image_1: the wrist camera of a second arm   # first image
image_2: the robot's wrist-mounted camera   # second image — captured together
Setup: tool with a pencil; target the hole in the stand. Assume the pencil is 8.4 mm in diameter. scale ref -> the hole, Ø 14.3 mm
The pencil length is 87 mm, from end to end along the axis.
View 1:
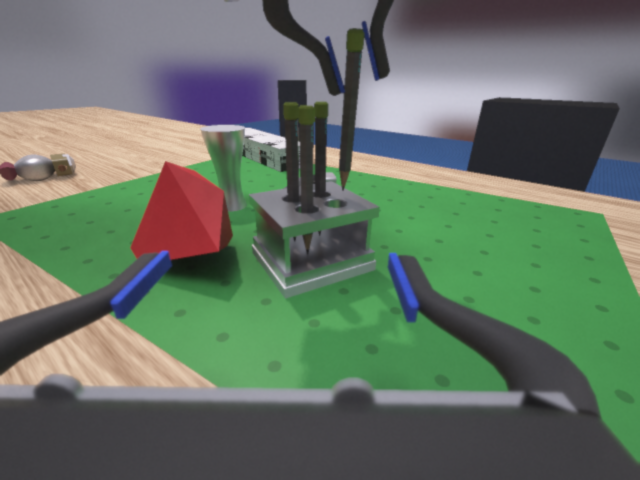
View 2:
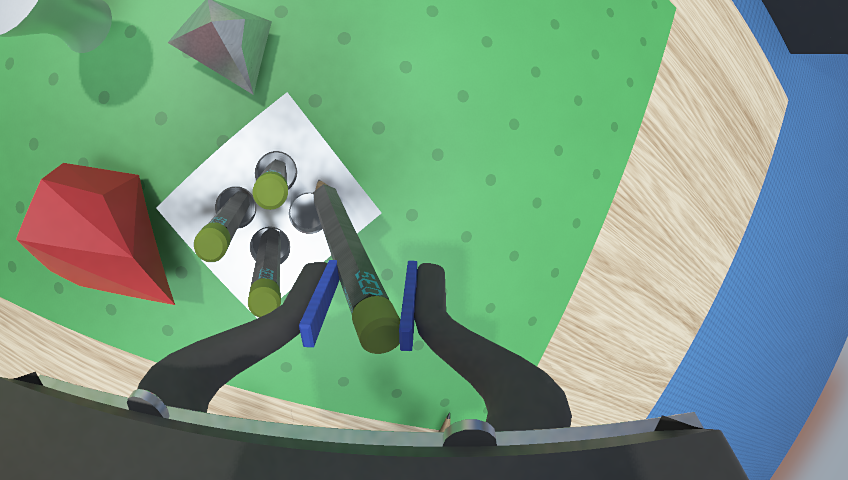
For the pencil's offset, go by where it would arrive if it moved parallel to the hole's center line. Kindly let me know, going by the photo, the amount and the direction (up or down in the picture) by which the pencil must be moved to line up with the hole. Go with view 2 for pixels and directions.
Down, 12.1 mm
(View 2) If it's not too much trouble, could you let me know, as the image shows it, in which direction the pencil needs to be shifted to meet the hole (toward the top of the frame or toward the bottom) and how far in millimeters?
Toward the bottom of the frame, 12.1 mm
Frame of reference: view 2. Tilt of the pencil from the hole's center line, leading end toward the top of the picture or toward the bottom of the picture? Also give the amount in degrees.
13 deg up
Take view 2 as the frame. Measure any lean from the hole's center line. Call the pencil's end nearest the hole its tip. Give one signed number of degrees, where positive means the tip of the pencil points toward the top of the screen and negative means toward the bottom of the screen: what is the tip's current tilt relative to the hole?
13
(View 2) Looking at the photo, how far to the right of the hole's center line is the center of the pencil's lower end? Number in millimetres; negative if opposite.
3.7
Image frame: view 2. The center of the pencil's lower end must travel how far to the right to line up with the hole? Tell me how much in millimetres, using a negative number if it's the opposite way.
-3.7
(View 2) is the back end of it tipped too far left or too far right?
right
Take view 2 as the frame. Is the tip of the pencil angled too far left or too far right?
Too far left
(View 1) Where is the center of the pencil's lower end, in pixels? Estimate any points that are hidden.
(342, 190)
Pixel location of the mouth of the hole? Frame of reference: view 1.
(335, 203)
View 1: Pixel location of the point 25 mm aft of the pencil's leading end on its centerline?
(345, 154)
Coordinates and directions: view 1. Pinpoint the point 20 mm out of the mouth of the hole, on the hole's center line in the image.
(336, 171)
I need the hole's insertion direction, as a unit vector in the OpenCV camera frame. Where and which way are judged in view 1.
[-0.01, 0.88, 0.47]
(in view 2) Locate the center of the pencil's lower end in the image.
(318, 180)
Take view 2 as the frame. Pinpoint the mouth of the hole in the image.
(309, 213)
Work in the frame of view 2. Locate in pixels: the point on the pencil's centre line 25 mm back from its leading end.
(329, 207)
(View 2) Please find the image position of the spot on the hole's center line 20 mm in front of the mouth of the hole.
(313, 224)
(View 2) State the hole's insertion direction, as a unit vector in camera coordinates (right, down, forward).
[-0.32, -0.24, 0.92]
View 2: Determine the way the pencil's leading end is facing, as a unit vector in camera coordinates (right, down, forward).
[-0.35, -0.45, 0.82]
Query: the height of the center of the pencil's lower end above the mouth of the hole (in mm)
4.1
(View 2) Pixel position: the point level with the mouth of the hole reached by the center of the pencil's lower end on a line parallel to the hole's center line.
(318, 179)
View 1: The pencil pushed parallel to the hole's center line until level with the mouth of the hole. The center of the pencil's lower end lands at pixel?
(342, 196)
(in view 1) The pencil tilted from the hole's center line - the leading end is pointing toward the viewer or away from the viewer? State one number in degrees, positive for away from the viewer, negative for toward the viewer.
13
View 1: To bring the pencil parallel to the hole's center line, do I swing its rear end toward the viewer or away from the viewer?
away
